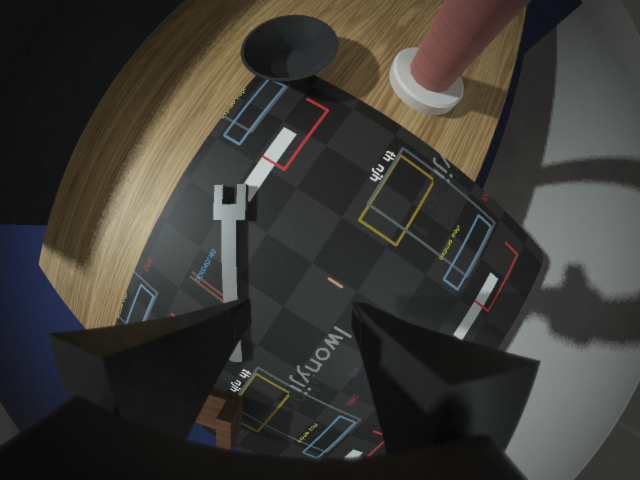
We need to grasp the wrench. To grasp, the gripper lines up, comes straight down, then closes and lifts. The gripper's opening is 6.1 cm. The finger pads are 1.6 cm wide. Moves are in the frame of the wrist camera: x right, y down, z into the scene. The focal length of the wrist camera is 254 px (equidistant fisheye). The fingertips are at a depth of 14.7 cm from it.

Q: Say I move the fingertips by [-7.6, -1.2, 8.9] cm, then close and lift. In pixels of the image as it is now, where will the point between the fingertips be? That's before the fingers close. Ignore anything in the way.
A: [229, 272]

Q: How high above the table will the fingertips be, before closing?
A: 1.3 cm

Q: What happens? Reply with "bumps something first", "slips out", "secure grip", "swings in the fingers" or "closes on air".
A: closes on air

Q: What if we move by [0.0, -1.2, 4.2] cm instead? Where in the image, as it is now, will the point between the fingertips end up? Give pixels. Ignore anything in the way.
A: [304, 282]

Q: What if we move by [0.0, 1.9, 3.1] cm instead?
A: [304, 327]

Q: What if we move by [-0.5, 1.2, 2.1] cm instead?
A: [295, 320]
